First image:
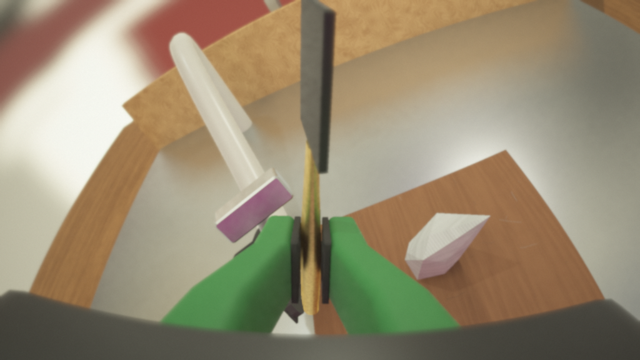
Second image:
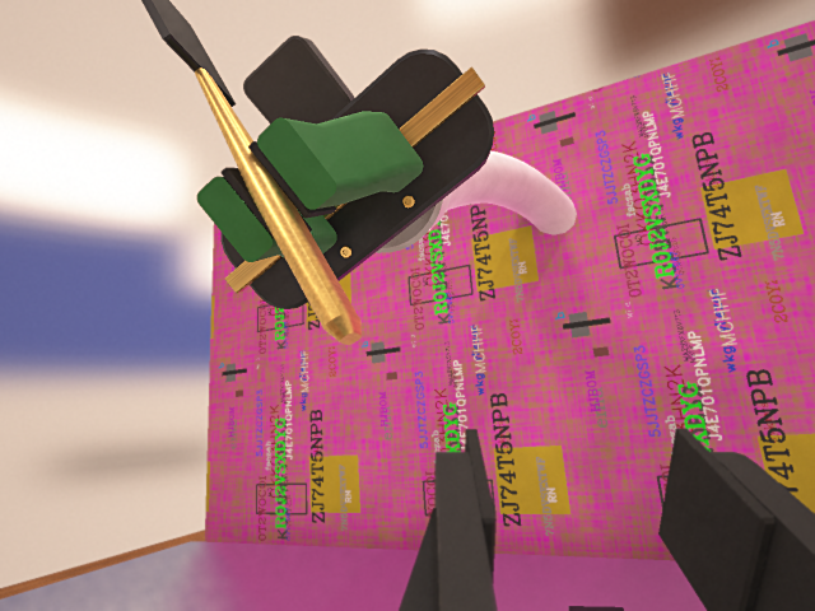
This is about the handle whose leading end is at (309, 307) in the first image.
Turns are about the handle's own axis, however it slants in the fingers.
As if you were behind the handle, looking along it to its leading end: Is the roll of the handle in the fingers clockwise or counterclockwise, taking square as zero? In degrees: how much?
10.9° counterclockwise
